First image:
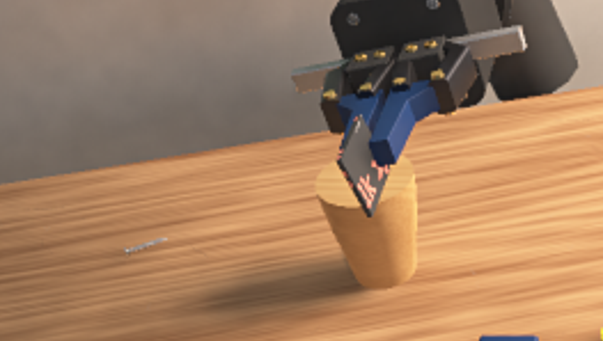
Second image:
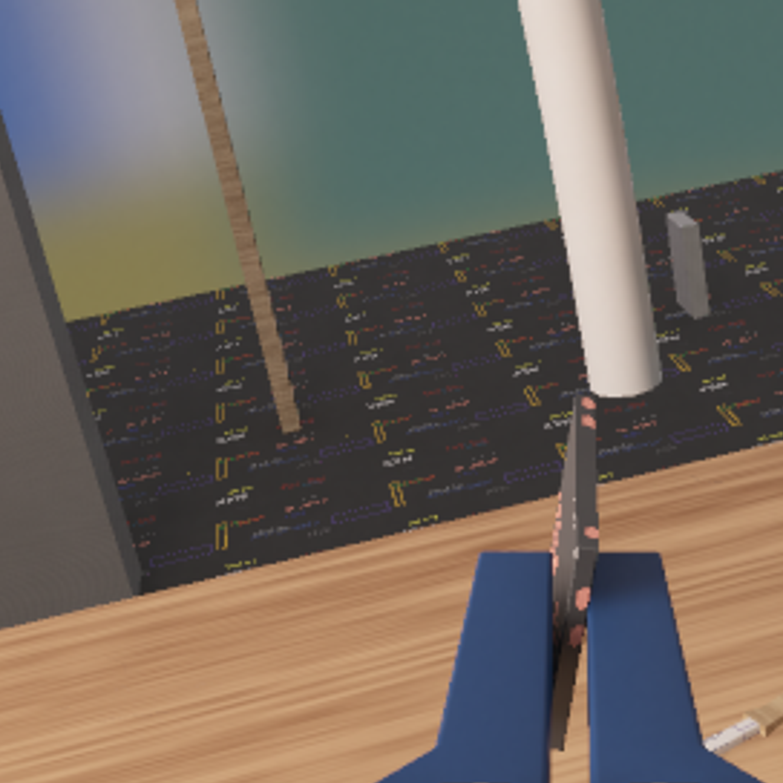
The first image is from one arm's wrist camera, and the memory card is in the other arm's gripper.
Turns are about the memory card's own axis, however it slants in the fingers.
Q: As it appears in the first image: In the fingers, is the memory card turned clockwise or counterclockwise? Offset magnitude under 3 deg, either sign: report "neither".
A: Counterclockwise

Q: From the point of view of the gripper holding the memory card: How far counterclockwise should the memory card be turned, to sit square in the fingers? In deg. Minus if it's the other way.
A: 8

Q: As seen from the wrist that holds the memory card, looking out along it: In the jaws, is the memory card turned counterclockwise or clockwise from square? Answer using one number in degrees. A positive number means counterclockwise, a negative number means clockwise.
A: -8

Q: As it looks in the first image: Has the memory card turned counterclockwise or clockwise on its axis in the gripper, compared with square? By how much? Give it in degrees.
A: Counterclockwise, 8 deg
